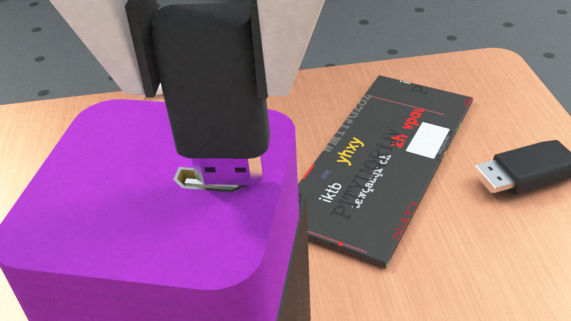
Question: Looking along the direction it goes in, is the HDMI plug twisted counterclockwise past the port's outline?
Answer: Yes.
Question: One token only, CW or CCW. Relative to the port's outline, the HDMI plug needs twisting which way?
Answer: CW
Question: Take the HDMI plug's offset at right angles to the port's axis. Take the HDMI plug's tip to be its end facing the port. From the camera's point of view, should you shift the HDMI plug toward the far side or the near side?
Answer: The far side
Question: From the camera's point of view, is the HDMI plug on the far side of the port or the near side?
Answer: The near side
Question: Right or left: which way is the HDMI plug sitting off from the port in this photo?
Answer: right
